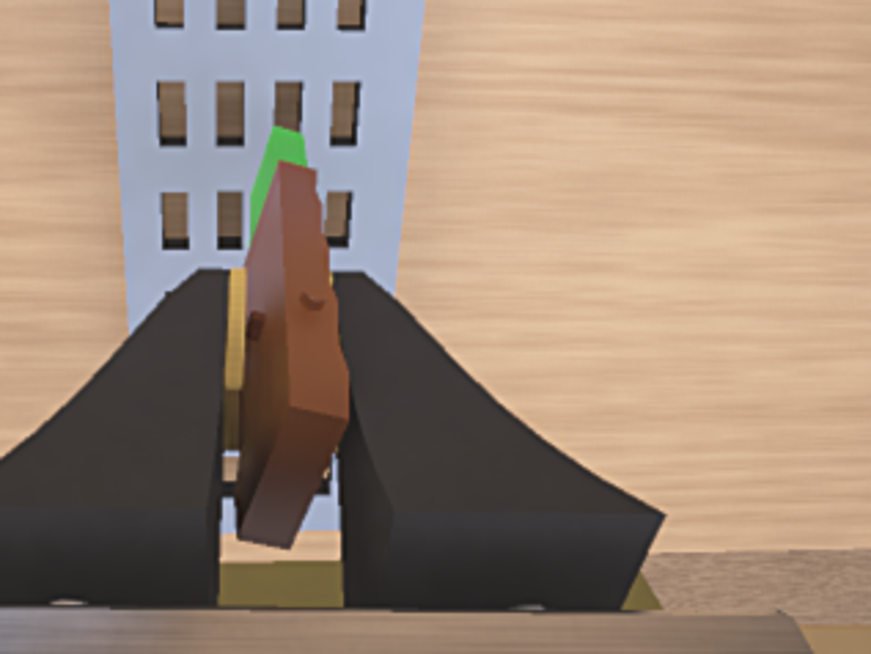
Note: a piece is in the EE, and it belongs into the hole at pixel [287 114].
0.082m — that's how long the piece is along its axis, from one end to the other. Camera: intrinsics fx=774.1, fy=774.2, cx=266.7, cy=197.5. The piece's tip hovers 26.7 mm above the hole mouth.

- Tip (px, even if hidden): (276, 163)
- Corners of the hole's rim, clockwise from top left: (274, 80), (303, 81), (300, 146), (273, 146)
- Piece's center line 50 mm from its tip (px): (282, 306)
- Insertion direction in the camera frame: [-0.06, -0.41, 0.91]
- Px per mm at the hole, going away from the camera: 4.1
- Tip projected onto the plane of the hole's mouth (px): (267, 121)
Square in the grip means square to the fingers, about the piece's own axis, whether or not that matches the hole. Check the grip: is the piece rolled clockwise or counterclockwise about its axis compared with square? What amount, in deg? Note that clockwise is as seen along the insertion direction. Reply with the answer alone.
Clockwise, 15°
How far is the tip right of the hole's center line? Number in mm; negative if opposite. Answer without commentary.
-4.9
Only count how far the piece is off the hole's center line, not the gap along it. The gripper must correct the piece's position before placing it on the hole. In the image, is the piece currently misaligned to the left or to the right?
To the left
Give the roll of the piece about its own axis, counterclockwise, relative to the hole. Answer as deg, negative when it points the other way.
-15
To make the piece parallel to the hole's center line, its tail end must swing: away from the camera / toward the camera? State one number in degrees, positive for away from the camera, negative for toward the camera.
-2
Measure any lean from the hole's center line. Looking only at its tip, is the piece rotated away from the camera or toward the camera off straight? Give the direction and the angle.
Toward the camera, 2°
